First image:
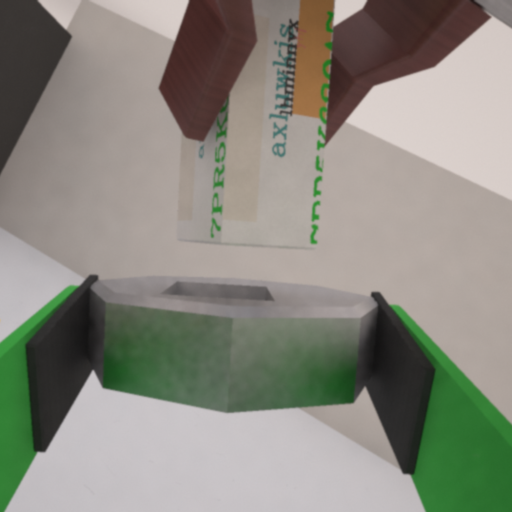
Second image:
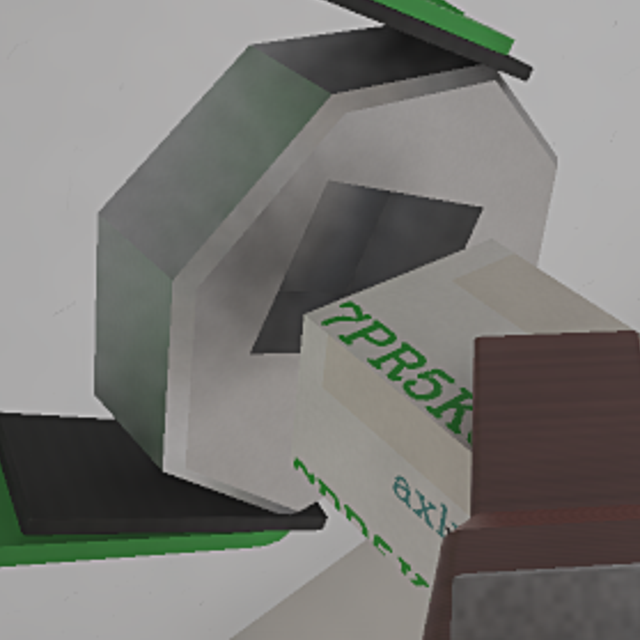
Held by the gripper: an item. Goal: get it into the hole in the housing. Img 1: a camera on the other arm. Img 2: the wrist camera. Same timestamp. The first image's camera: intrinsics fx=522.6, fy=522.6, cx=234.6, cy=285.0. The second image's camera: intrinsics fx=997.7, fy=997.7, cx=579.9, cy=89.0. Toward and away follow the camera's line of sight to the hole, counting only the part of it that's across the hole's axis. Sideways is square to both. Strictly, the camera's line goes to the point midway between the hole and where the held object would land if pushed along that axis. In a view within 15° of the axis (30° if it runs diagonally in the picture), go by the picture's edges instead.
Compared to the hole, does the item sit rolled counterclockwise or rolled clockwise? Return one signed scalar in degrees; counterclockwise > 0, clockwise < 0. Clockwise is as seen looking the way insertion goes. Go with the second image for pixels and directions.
23
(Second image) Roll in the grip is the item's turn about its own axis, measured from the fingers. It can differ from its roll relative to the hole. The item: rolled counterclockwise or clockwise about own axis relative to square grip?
Clockwise
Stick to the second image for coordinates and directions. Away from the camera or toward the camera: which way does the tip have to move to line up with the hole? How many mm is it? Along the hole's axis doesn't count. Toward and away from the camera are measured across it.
Away, 2.6 mm
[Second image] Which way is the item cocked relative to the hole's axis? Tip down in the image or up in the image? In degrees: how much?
0°
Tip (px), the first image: x=240, y=245
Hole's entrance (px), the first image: x=219, y=289
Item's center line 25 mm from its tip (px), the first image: x=247, y=131
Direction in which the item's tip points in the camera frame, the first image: [-0.06, 0.99, 0.09]
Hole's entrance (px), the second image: x=377, y=273
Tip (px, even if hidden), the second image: x=394, y=342
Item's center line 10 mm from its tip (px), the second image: x=447, y=384
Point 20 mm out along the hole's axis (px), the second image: x=479, y=348
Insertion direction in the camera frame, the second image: [-0.75, -0.37, 0.55]
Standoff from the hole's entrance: 10.8 mm
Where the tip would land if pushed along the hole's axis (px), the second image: x=341, y=300
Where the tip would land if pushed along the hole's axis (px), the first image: x=237, y=293
